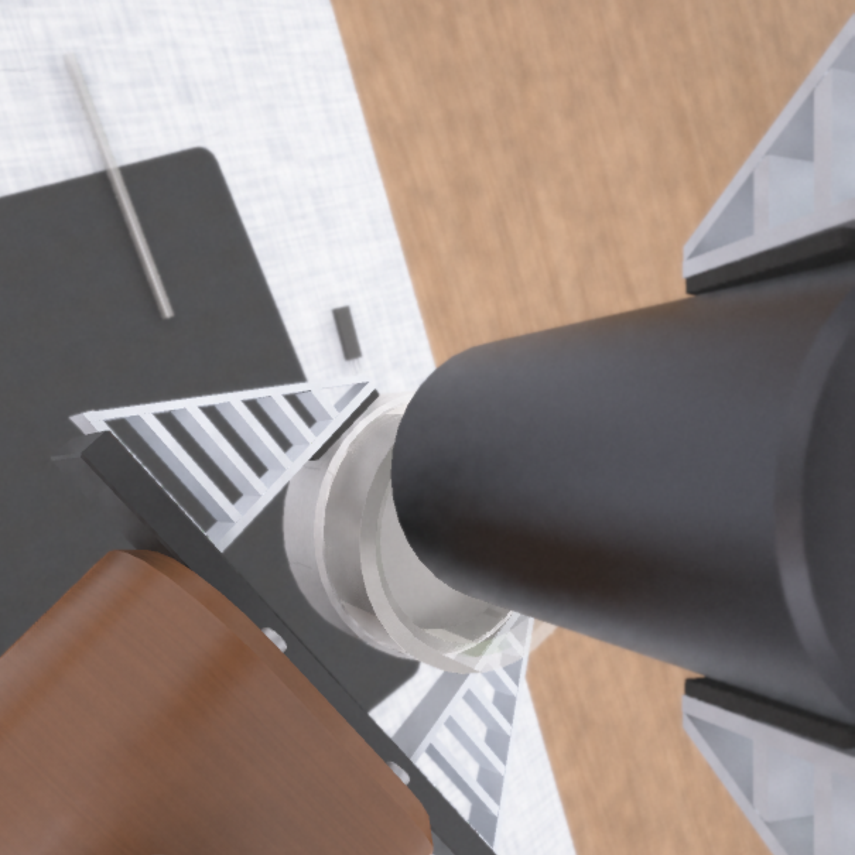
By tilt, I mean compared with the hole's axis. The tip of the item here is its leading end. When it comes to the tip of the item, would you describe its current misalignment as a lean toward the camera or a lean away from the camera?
Away

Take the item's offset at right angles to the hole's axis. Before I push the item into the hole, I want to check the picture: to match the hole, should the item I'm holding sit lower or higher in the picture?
lower

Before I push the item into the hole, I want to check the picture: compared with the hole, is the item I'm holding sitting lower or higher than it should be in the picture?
higher

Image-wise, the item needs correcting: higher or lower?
Lower

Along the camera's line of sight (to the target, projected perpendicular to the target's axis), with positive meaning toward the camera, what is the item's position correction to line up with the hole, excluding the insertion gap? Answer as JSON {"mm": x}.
{"mm": -13.9}

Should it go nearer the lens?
No
